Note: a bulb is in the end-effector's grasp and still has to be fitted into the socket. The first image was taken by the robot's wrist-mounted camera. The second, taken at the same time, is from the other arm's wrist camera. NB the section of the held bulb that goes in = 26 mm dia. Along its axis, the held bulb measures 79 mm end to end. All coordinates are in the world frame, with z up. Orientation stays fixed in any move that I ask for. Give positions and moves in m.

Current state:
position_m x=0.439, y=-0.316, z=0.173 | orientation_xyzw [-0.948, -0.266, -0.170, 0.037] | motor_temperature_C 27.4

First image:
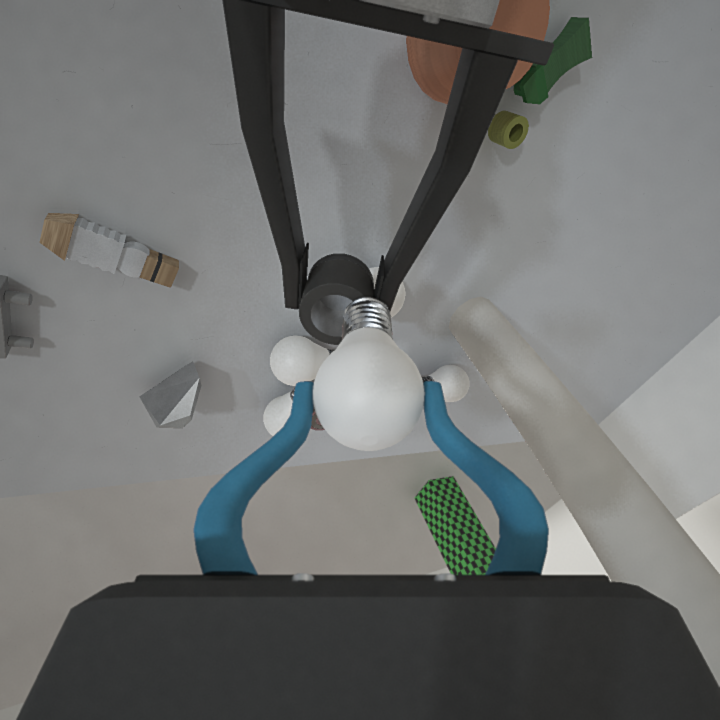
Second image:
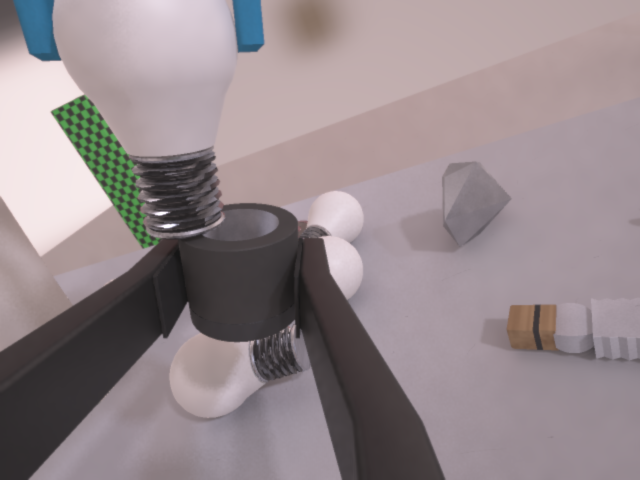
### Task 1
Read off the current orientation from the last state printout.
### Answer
[-0.948, -0.266, -0.170, 0.037]
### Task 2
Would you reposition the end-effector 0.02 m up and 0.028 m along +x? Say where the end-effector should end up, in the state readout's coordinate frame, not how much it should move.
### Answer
x=0.467, y=-0.316, z=0.193
